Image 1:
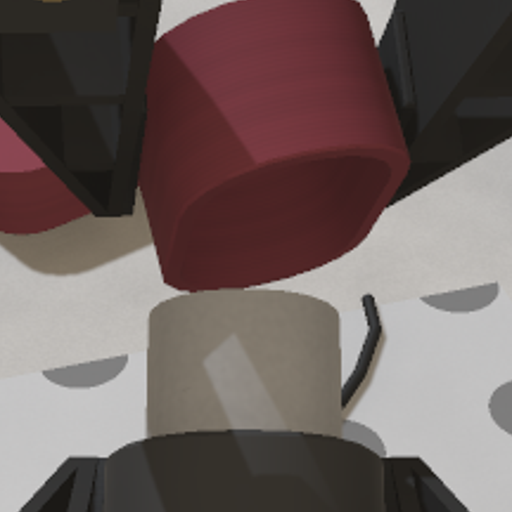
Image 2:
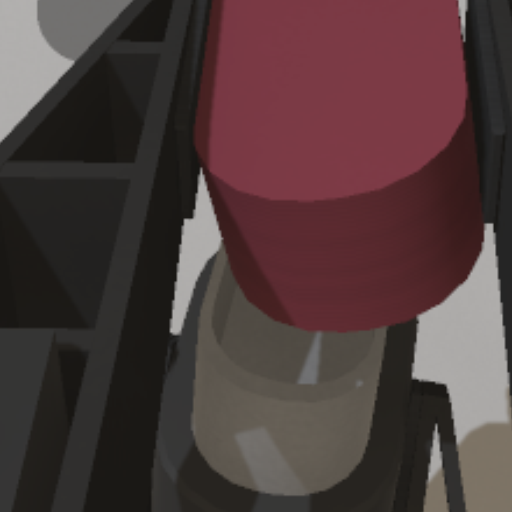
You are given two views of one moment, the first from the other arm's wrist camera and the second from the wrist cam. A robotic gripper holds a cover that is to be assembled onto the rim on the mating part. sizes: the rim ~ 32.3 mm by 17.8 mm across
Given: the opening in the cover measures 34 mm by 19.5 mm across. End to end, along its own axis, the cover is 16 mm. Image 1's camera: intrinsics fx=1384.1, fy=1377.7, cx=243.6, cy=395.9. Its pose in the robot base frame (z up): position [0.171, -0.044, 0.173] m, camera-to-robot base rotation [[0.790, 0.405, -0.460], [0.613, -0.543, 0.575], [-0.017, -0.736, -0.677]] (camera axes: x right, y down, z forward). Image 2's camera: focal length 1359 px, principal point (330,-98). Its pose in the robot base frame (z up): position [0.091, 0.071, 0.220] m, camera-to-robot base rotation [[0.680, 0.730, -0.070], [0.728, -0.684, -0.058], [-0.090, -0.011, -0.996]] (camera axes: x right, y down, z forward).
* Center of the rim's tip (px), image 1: (244,346)
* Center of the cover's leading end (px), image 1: (280,228)
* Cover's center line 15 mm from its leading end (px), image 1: (243,95)
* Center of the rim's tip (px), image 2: (305,266)
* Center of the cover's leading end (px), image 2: (356,171)
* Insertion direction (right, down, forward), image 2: [-0.10, 0.85, 0.52]
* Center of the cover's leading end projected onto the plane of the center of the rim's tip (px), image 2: (342,267)
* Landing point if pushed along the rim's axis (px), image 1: (281,348)
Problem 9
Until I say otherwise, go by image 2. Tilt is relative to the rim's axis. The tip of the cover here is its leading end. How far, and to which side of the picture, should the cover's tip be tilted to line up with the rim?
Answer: 14.5° to the left
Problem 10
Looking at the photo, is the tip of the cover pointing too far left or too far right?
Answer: It's pointing too far right.
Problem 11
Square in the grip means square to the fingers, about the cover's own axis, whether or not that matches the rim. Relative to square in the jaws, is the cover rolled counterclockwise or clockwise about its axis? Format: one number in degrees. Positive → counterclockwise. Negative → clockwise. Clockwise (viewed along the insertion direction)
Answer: 0.2
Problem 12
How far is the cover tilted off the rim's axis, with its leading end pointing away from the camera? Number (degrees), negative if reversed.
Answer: 3.2
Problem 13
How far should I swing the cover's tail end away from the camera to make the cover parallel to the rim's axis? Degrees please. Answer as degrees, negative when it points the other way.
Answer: 3.2
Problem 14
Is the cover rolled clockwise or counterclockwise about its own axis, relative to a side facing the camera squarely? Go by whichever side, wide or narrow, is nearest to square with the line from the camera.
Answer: Clockwise
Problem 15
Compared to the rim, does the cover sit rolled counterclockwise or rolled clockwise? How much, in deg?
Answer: Counterclockwise, 7.7 deg
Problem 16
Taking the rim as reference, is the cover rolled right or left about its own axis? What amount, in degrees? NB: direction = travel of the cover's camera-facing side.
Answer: Right, 7.7 deg
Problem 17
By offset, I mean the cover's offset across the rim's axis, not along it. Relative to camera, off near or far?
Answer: Far
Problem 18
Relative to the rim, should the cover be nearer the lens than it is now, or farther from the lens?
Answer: Nearer
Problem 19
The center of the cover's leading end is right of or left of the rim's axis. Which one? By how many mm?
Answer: Right, 3.7 mm
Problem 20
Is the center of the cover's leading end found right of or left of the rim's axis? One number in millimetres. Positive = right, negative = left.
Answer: 3.7
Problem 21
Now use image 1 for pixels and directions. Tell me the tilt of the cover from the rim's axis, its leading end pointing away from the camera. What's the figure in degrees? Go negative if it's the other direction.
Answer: 4.2
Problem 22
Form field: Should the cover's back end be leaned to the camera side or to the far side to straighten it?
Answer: The back end should be leaned 4.2° to the far side.
